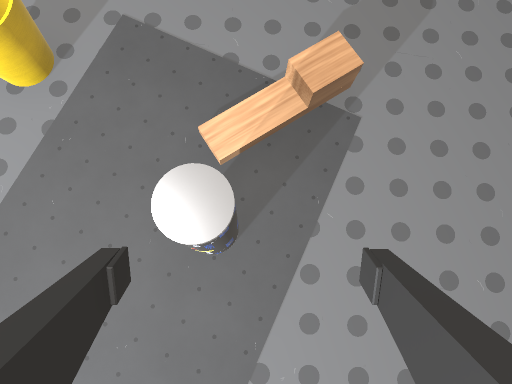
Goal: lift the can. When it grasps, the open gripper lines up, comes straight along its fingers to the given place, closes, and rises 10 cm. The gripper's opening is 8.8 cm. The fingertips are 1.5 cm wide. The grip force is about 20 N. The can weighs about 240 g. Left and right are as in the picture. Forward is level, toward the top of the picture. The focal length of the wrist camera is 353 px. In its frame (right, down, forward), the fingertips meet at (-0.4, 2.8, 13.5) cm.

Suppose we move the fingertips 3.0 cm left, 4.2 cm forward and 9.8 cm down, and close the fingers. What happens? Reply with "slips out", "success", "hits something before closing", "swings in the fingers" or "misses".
success

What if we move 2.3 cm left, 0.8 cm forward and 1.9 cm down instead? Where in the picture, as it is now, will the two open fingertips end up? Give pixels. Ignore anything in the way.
(92, 245) and (294, 246)

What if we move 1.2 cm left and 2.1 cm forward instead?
(102, 208) and (326, 210)
